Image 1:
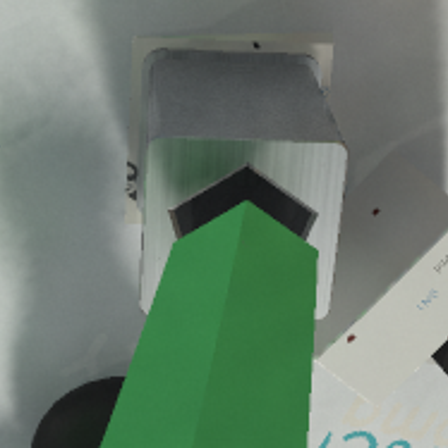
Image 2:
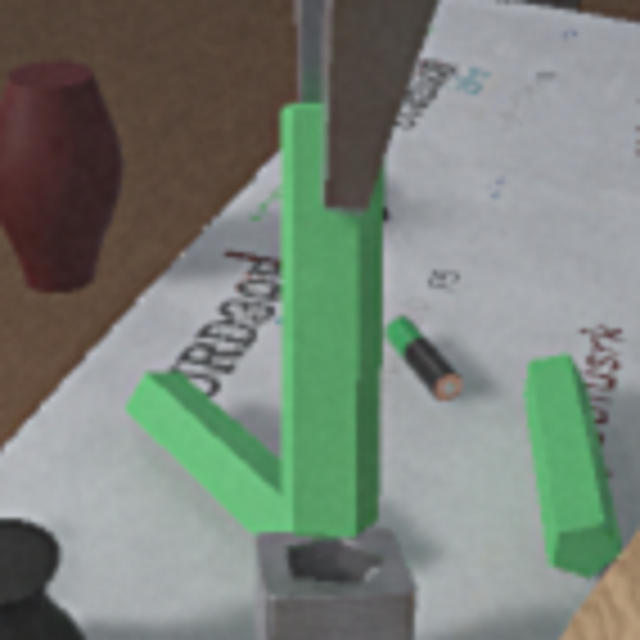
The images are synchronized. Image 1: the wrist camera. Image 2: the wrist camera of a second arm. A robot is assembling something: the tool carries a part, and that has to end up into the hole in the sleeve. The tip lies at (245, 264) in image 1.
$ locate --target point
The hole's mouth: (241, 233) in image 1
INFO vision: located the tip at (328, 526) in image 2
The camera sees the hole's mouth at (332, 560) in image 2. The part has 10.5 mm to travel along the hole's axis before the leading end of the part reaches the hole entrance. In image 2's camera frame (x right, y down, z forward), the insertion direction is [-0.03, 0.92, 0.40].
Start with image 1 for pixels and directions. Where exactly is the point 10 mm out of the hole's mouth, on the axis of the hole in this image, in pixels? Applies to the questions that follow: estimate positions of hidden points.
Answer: (245, 256)
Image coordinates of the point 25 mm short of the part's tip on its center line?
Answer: (232, 331)
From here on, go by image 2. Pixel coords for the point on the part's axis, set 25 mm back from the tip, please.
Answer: (329, 438)
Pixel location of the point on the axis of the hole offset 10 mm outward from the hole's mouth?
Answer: (333, 528)
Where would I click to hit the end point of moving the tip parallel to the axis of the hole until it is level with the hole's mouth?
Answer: (327, 560)
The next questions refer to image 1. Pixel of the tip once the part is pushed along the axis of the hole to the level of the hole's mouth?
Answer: (241, 240)
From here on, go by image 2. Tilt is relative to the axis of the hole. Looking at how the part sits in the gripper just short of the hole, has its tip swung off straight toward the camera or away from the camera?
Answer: Its tip has swung 9° toward the camera.
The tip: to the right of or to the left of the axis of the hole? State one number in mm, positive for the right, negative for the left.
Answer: -1.4
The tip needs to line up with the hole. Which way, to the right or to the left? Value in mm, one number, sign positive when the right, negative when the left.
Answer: 1.4
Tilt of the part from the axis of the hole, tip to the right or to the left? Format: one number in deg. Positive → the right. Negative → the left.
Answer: 1
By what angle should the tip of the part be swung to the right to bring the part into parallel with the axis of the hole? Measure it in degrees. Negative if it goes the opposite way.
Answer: -1
